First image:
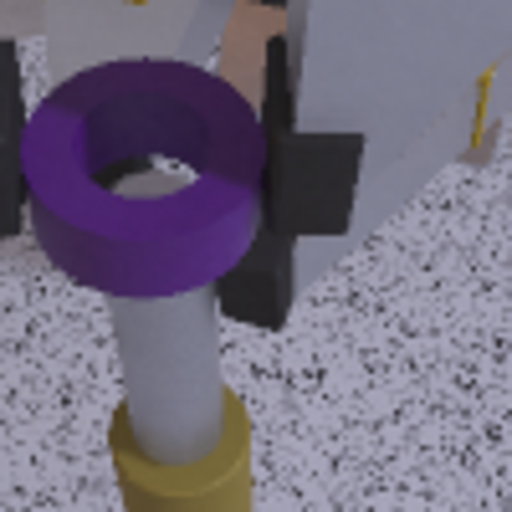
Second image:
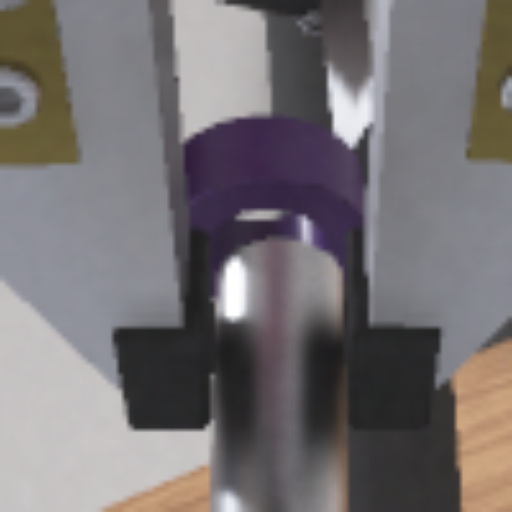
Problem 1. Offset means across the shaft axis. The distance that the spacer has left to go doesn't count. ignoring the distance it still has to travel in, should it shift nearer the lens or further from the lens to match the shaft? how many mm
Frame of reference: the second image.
nearer the lens, 5.1 mm

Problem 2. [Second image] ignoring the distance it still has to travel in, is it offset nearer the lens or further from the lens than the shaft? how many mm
further from the lens, 5.1 mm

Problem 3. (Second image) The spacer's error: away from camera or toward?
Away from the camera.

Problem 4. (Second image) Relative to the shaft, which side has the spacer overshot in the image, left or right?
Left

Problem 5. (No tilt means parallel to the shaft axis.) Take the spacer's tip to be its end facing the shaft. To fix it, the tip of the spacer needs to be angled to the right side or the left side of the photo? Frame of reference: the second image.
It needs to be angled to the left side.

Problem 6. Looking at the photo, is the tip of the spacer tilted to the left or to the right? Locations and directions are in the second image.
To the right.
